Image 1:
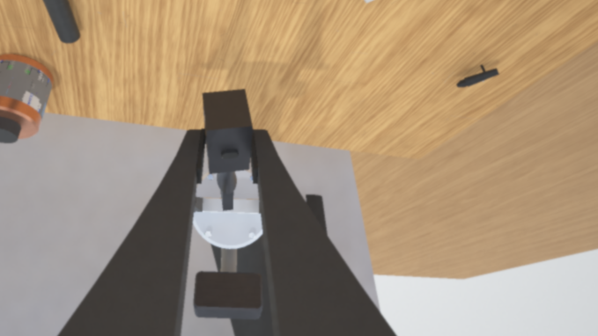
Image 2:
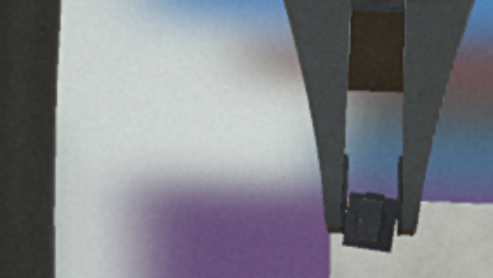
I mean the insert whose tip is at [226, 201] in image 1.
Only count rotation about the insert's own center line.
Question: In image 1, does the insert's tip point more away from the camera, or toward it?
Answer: away

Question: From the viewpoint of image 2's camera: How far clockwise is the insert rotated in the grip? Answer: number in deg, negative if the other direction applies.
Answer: 7
